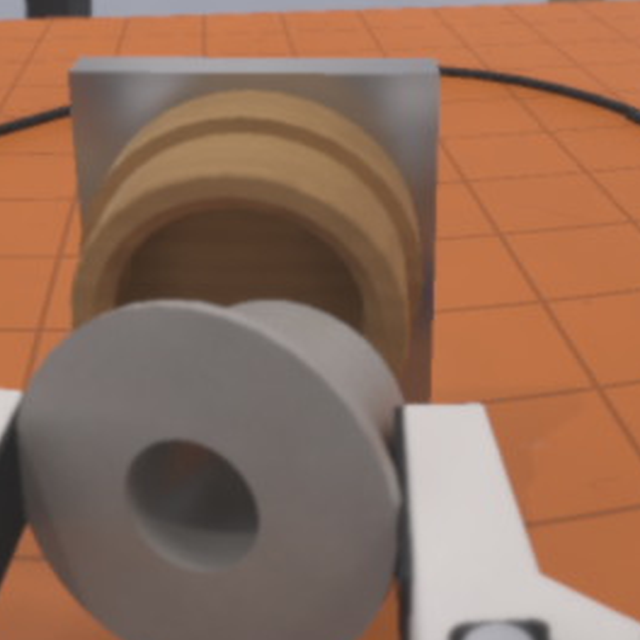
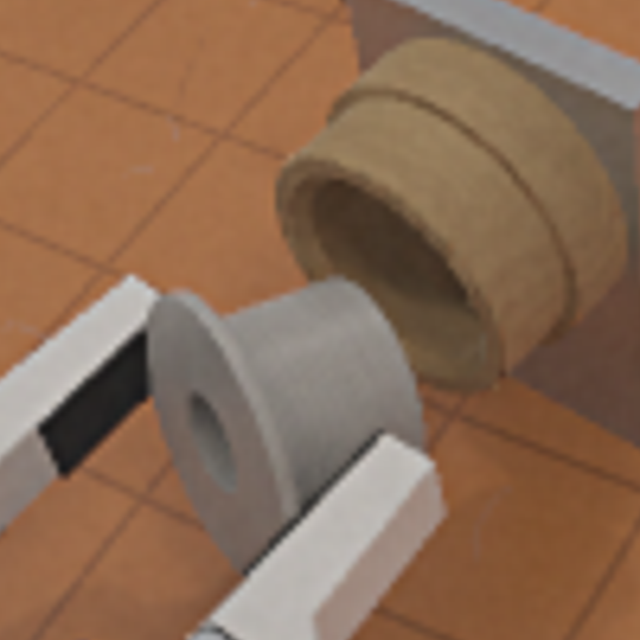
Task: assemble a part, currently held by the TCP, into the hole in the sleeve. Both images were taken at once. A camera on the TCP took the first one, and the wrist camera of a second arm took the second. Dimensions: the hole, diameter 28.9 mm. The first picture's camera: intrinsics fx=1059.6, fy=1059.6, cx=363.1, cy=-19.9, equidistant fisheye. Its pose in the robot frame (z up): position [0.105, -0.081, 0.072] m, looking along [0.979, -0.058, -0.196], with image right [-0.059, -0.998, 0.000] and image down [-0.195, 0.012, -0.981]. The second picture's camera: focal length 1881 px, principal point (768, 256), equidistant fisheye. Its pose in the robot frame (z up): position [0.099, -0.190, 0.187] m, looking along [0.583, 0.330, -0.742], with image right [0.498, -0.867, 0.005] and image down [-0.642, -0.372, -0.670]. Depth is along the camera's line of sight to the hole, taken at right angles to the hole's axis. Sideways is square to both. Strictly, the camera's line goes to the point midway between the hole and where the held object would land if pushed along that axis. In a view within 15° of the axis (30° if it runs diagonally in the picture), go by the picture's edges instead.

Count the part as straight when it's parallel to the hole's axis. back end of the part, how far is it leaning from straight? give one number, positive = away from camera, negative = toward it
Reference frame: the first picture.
-10.4°

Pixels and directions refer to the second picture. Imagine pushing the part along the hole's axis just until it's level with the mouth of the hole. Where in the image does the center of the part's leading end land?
(424, 325)

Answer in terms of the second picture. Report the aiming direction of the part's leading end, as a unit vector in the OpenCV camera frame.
[0.76, -0.30, 0.58]

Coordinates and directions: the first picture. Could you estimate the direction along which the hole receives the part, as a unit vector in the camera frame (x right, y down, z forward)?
[0.00, -0.20, 0.98]

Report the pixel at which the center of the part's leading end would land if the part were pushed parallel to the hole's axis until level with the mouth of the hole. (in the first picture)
(289, 368)

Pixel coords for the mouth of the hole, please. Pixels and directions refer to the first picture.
(236, 331)

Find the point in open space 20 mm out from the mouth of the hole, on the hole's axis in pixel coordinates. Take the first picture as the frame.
(214, 434)

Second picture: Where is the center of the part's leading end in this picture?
(367, 382)

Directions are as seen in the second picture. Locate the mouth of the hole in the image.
(384, 280)

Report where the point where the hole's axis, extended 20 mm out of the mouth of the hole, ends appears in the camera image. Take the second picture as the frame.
(278, 384)

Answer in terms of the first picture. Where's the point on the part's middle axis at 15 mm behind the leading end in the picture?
(222, 478)

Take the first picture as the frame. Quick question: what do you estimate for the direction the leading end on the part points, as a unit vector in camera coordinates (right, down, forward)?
[0.30, 0.04, 0.95]

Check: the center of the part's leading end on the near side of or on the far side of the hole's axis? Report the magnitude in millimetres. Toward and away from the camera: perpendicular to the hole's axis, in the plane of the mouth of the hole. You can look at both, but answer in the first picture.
3.8 mm to the far side

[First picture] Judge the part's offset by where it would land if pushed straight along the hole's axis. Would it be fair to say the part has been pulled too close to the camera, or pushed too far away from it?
pushed

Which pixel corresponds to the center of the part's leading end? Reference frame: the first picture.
(282, 424)

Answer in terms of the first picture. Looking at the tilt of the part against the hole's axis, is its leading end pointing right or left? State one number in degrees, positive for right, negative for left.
19.5

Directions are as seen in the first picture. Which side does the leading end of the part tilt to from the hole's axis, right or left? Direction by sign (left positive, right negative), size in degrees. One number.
-19.5

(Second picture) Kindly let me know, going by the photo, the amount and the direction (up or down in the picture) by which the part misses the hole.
Down, 7.5 mm

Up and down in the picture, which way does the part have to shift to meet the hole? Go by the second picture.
Up

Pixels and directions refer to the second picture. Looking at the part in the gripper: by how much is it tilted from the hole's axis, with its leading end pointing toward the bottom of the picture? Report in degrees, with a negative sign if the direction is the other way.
22.0
